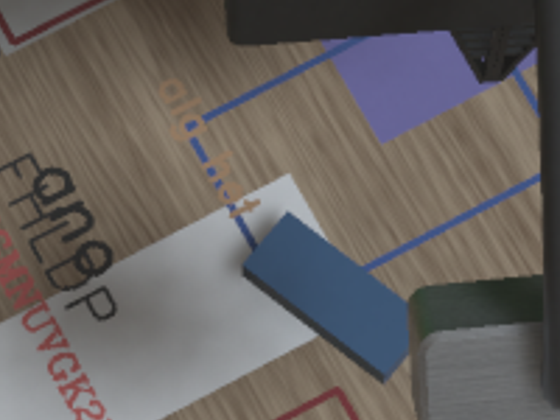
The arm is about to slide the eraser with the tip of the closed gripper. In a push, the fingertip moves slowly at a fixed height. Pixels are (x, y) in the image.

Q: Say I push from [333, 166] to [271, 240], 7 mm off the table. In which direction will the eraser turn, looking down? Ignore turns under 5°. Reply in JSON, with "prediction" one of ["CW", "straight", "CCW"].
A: {"prediction": "CCW"}
